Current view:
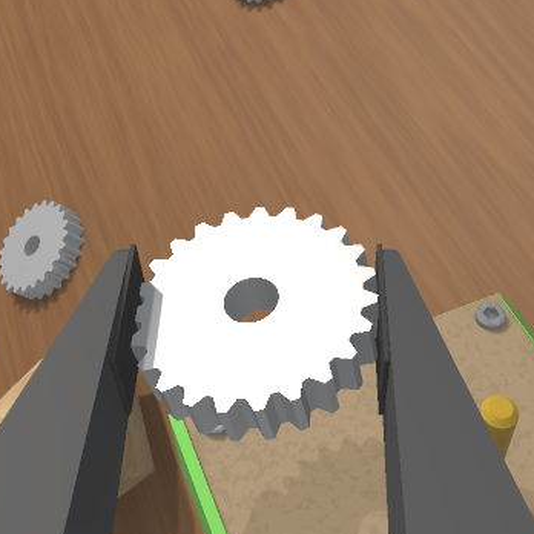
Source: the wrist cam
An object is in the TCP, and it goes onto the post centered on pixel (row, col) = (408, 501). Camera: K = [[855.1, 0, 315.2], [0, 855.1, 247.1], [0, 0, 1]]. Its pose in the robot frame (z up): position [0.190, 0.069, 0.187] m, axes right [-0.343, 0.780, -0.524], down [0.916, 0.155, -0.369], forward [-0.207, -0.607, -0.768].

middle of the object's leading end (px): [261, 331]
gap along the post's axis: 21.0 mm

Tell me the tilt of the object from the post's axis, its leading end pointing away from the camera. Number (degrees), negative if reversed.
2
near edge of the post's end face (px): [501, 418]

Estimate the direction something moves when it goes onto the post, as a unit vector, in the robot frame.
[0.45, -0.35, -0.82]
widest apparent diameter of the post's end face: 25 px
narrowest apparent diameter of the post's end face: 20 px
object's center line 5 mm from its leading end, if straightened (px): [260, 310]

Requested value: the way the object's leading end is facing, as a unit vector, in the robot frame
[0.39, -0.24, -0.89]

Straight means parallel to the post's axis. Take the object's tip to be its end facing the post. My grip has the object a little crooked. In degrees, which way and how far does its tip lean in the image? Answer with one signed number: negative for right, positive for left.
-8°

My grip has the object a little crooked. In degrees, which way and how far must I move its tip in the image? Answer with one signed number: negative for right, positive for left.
8°
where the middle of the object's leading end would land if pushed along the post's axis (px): [267, 407]

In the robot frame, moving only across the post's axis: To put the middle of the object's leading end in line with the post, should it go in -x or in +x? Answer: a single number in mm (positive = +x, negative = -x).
-12.9

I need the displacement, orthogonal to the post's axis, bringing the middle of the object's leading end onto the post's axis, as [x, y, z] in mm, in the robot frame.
[-12.9, 29.8, -19.9]
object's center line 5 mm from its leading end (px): [254, 311]
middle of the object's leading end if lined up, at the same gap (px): [524, 332]
